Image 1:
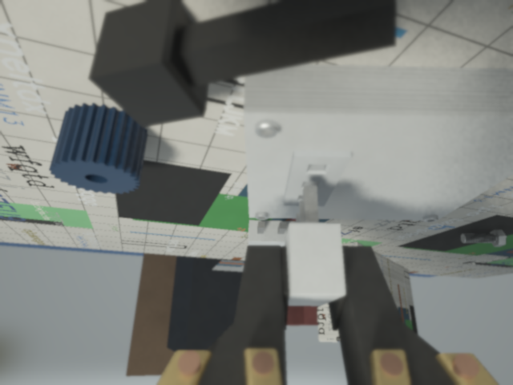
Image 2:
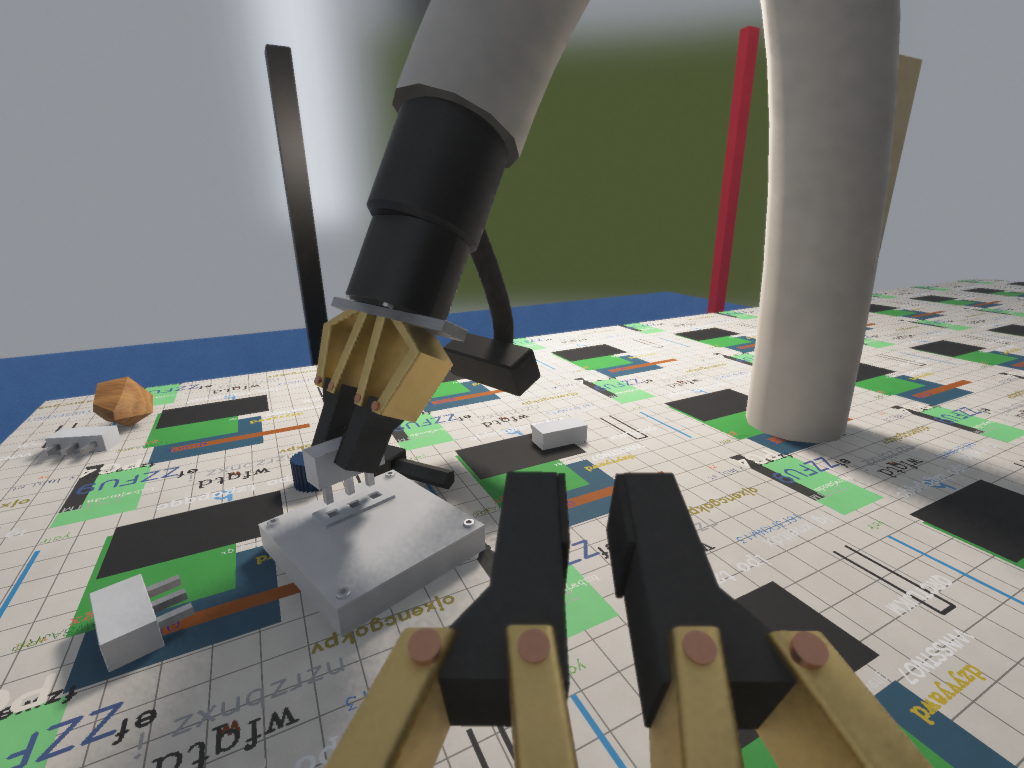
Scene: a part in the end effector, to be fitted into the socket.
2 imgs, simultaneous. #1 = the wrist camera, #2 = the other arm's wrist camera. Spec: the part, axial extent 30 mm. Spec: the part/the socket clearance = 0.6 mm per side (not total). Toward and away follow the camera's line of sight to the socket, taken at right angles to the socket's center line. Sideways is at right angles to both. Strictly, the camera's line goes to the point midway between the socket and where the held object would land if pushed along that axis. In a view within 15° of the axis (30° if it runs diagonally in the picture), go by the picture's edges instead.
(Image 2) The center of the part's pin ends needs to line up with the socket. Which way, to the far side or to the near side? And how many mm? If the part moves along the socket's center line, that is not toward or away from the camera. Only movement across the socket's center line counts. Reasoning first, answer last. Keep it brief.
Image 2: leading end at x=350, y=493, socket at x=354, y=503
Image 1: leading end at x=305, y=202, socket at x=311, y=185
Let g be the gap along the axis, d the offset away from image 2's camera, and s the offset to the right in image 2
s ≈ -1.4 mm
In image 2 it looks 5.9 mm out along the axis: 0.86 g + 0.51 d = 5.9
In image 1 it looks -2.3 mm across the axis (right is positive): -0.82 d + 0.57 s = -2.3
Solving: g = 5.8 mm, d = 1.8 mm
So: 1.8 mm to the near side
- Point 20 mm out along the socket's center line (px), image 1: x=314, y=246
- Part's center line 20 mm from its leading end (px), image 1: x=307, y=265
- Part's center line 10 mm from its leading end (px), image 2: x=348, y=476
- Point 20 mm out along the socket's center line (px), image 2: x=350, y=470
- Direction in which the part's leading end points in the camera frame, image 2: [0.01, 0.94, 0.33]
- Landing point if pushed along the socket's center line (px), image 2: x=351, y=502
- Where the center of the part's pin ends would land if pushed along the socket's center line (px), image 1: x=304, y=186
